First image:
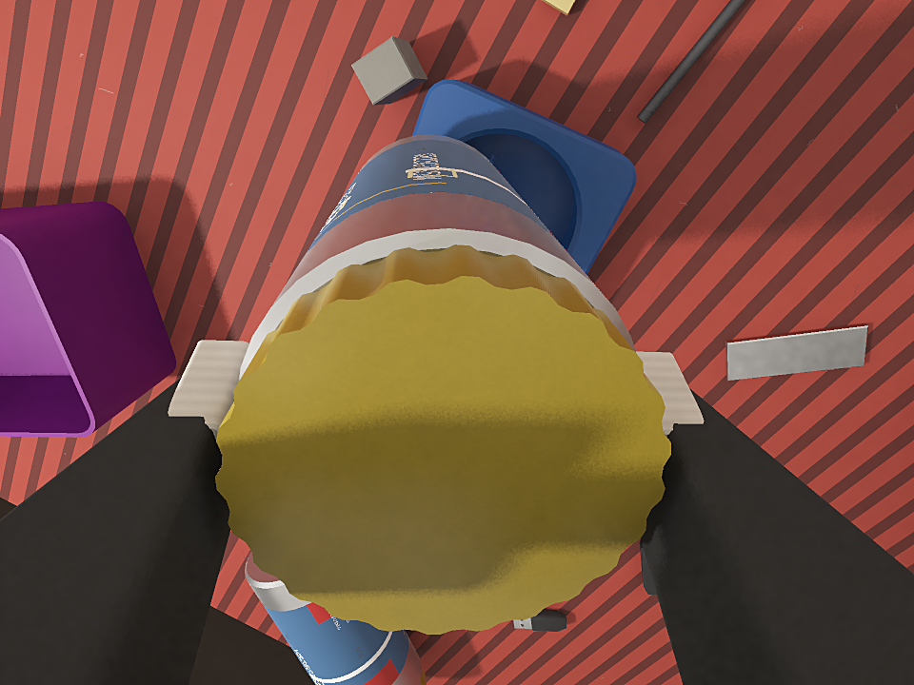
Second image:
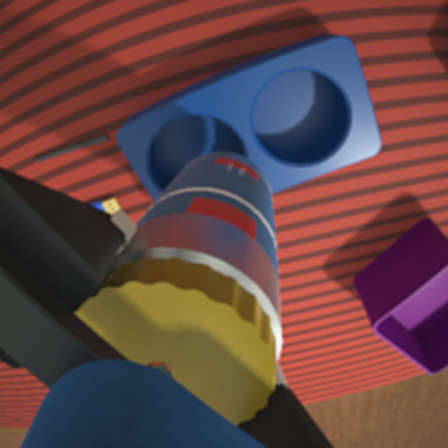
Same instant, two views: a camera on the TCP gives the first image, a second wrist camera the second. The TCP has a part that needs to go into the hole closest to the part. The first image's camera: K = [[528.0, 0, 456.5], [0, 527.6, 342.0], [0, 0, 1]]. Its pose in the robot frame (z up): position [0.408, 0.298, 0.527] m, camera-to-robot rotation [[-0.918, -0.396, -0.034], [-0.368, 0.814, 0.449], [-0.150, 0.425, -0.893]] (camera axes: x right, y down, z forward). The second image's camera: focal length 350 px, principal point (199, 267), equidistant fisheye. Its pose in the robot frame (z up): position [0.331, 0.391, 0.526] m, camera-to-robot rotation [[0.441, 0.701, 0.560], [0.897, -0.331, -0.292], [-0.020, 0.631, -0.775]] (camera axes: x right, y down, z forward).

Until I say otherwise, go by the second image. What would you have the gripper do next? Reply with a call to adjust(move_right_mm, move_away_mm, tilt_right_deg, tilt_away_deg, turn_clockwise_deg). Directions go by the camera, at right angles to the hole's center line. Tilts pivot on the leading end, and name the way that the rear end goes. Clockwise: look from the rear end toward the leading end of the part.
adjust(-16.1, -17.7, 8, 9, 0)

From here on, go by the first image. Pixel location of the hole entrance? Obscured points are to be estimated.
(496, 217)

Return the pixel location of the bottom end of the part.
(429, 222)

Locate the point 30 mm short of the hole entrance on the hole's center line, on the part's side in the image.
(490, 235)

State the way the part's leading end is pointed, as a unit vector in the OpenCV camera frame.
[-0.06, -0.45, 0.89]

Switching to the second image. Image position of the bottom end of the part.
(222, 199)

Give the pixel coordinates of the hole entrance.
(196, 162)

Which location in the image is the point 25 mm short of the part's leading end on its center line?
(218, 213)

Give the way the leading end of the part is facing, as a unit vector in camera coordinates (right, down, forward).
[0.16, -0.49, 0.85]

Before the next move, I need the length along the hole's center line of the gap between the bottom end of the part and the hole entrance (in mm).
19.5

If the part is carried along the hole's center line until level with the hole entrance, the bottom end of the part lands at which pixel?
(221, 186)

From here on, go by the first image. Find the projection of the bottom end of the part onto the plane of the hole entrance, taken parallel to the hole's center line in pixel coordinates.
(439, 211)

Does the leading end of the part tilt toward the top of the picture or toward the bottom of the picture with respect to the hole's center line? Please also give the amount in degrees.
1° up

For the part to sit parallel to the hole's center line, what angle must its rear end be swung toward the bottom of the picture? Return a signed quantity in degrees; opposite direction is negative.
-1
